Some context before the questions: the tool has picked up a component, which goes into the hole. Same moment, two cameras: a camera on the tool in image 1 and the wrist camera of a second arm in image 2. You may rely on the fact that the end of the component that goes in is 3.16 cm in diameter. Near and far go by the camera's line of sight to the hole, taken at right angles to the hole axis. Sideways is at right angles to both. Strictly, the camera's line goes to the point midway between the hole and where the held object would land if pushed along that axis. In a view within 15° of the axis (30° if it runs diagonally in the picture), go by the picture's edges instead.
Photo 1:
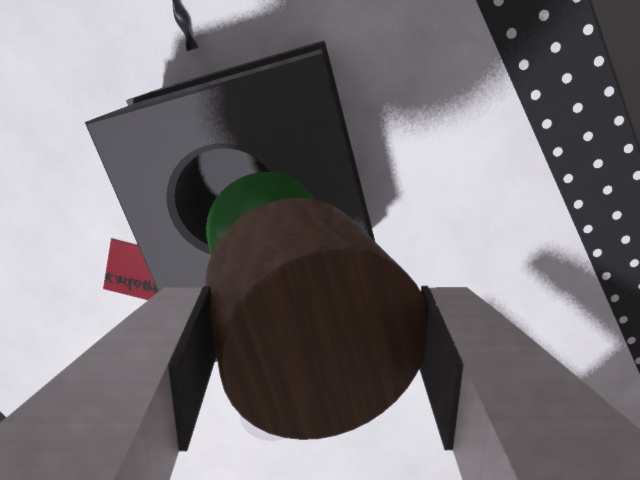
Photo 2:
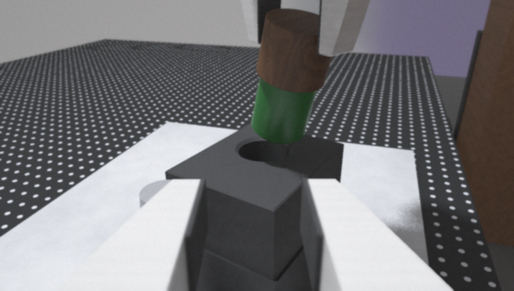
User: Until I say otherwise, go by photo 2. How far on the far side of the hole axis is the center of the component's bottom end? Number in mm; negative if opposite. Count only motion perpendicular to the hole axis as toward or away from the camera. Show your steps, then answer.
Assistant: Photo 2: tip at [277, 129], hole at [264, 148]
Photo 1: tip at [263, 225], hole at [226, 202]
Let g be the gap along the axis, d the offset away from photo 2's camera, and s the offset to the right in photo 2
s ≈ 7.9 mm
In photo 2 it looks 10.9 mm out along the axis: 0.9 g + 0.43 d - 0.01 s = 10.9
In photo 1 it looks 11.9 mm across the axis (right is positive): -0.97 d + 0.24 s = 11.9
Solving: g = 17.1 mm, d = -10.3 mm
So: -10.3

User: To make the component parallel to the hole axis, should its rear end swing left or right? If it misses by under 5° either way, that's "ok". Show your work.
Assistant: Tip at [277, 129]
50 mm back along its center line: [296, 49]
If it were straight, that would be at [278, 42]
The difference has a component of 17.5 px right
At about 1.93 px/mm, that's 17.5 / 1.93 = 9.1 mm
Its rear end leans asin(9.1 / 50) = 10° that way, so its tip points left
So: left

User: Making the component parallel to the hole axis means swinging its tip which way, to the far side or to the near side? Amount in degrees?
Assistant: near side, 11°
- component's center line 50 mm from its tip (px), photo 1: [308, 311]
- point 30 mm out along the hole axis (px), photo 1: [207, 238]
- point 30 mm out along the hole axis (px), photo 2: [264, 103]
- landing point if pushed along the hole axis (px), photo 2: [276, 155]
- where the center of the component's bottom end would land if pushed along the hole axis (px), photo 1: [268, 206]

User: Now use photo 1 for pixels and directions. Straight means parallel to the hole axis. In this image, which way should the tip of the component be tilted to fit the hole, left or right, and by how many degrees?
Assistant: Right, 14 degrees

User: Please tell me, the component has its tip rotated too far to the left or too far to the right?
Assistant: Too far to the left.
